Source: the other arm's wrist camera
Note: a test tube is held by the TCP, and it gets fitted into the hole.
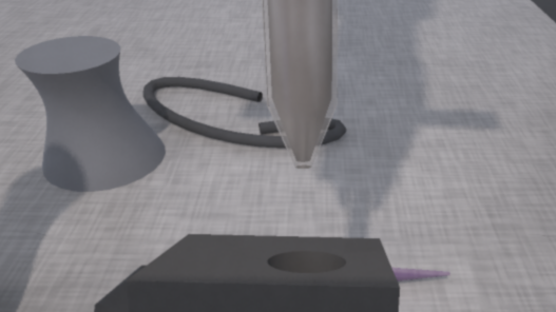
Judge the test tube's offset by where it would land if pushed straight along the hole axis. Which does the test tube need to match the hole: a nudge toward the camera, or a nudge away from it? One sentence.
It needs a nudge away from the camera.
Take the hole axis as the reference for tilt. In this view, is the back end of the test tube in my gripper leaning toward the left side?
Yes
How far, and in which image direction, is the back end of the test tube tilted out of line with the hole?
2° to the left
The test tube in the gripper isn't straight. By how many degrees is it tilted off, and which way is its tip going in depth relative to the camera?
8°, tip away from the camera
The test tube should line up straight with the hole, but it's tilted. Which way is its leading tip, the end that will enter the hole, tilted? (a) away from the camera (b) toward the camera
a
